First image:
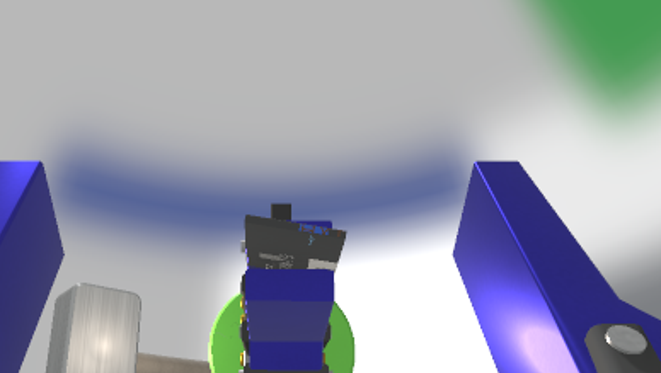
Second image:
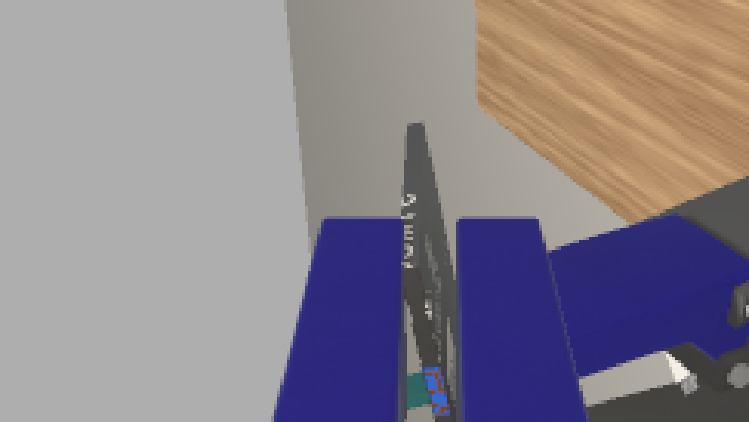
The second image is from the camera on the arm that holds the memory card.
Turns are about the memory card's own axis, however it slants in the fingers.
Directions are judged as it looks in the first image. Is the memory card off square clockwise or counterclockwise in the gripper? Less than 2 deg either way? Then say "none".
Clockwise

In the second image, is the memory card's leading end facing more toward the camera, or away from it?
Away

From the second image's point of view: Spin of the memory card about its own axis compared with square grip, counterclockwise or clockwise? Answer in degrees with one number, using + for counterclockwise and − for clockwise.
+10
